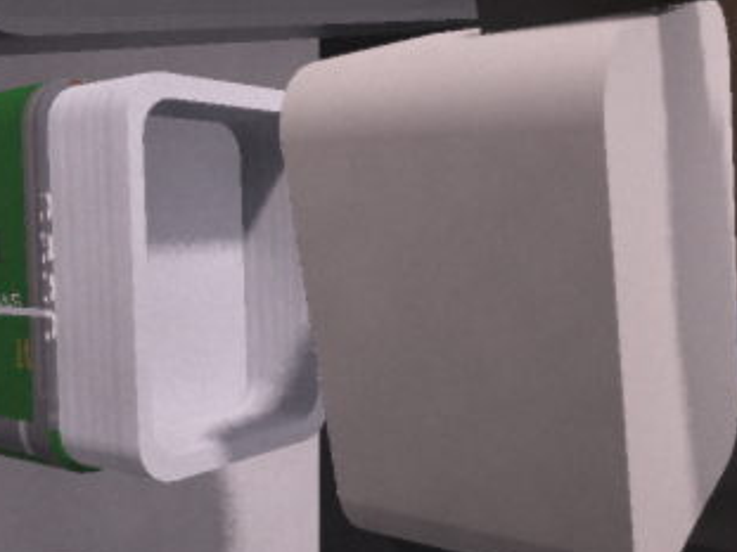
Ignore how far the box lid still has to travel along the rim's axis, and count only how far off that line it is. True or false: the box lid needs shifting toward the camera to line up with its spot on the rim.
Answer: True
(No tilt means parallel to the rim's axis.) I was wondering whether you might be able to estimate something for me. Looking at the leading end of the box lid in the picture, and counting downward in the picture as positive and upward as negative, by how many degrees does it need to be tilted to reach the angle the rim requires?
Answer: +1.7°
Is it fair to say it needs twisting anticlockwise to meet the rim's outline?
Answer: No
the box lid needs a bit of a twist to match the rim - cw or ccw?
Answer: cw
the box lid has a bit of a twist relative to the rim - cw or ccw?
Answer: ccw
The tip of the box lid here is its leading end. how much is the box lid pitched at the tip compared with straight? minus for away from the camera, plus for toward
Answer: +1.7°
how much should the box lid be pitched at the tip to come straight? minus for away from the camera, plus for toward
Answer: -1.7°
